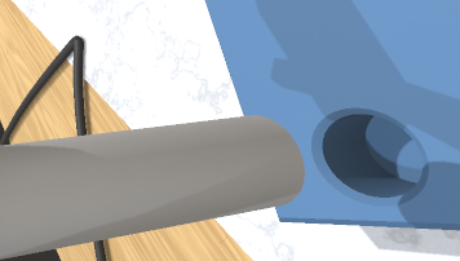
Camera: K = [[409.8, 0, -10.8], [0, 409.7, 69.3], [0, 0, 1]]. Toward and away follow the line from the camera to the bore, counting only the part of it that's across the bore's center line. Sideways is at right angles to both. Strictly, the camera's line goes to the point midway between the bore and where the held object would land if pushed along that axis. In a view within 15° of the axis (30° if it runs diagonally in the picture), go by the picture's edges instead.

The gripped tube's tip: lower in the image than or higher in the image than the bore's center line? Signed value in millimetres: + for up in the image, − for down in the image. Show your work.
Tip at (260, 159), bore at (363, 156)
Gap along the axis ≈ 38.1 mm
Pushed straight in, it lands at (368, 135)
Its miss has a component of 20.0 px up in the image
Scale that way ≈ 4.41 px/mm
Offset = 20.0 / 4.41 = 4.5 mm
So: 4.5
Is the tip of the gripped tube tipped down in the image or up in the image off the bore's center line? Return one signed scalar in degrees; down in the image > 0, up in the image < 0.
3
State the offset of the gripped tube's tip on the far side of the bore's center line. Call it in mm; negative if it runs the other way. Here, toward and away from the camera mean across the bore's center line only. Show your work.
Tip at (260, 159), bore at (363, 156)
Gap along the axis ≈ 38.1 mm
Pushed straight in, it lands at (368, 135)
Its miss has a component of 15.6 px toward the camera
Scale that way ≈ 4.34 px/mm
Offset = 15.6 / 4.34 = 3.6 mm
So: -3.6
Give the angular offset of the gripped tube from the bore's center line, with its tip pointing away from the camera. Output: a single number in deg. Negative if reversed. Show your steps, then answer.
If it were straight, the gripped tube would be seen about 40° from end-on
It's seen about 44° from end-on
Its tail end leans 44 - 40 = 4° away from the camera, so its tip points toward the camera
So: -4
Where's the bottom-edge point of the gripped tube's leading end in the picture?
(279, 205)
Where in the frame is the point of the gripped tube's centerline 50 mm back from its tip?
(49, 192)
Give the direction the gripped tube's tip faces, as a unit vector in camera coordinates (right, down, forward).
[0.97, -0.07, 0.25]
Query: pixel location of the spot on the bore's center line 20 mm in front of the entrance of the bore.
(310, 169)
